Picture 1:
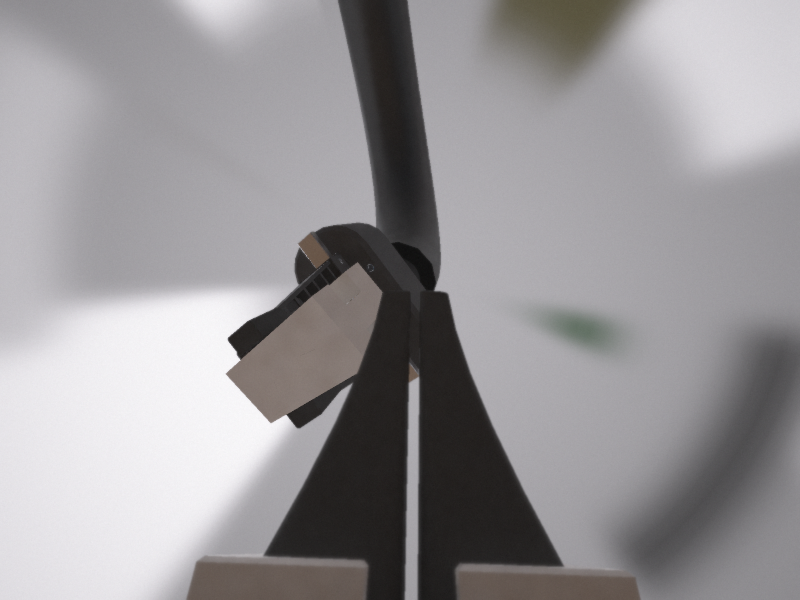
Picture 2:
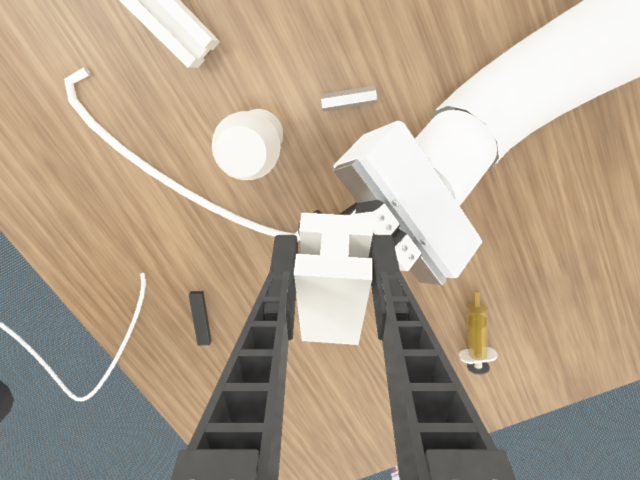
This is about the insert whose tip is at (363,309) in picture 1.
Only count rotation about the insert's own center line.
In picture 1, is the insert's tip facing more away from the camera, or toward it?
toward
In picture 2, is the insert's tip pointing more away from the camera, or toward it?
away
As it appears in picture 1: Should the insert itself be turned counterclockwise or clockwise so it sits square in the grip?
clockwise
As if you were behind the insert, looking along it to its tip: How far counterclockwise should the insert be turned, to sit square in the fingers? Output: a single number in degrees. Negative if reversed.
4
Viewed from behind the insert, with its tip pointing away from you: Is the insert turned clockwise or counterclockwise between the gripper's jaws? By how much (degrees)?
clockwise, 4°
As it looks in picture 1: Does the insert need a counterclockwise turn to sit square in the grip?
no
